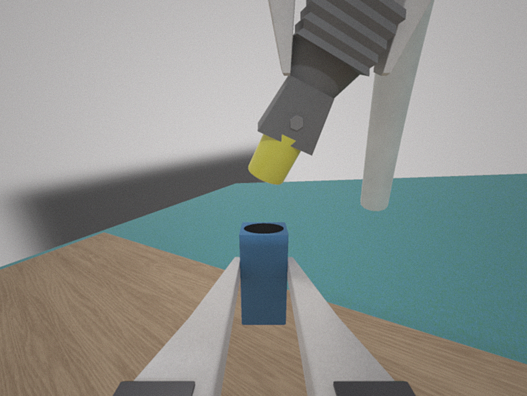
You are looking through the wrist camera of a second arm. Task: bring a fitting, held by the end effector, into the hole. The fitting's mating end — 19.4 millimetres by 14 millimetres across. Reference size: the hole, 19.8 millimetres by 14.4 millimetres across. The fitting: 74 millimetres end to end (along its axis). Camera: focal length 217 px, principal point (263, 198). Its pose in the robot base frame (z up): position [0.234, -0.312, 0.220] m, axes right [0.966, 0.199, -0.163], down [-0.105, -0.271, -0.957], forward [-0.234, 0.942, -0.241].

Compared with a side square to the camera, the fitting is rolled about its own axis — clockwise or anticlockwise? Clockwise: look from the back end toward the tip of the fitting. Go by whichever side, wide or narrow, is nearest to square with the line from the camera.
Anticlockwise
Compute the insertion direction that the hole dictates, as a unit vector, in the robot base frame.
[-0.16, -0.05, -0.99]
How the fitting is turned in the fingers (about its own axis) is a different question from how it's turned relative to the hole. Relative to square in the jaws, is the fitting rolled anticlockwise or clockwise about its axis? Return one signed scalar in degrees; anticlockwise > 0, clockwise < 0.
1
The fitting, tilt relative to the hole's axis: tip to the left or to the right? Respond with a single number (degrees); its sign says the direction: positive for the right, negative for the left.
-25
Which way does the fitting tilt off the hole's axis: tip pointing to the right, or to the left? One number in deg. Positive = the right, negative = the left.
-25
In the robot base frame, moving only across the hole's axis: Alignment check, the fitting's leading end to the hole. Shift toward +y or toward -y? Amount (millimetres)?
-y, 8.1 mm
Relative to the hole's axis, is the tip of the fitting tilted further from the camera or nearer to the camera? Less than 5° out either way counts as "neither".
Further
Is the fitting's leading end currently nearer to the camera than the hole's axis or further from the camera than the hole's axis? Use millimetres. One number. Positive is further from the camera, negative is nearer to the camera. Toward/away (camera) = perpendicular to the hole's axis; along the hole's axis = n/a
8.2
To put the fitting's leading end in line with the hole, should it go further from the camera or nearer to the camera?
Nearer
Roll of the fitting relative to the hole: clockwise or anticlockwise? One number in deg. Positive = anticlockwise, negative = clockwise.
5
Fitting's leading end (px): (265, 175)
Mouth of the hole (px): (263, 228)
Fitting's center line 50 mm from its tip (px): (319, 70)
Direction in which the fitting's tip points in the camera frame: [-0.41, 0.76, 0.50]
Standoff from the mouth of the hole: 24.9 mm
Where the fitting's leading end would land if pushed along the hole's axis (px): (265, 222)
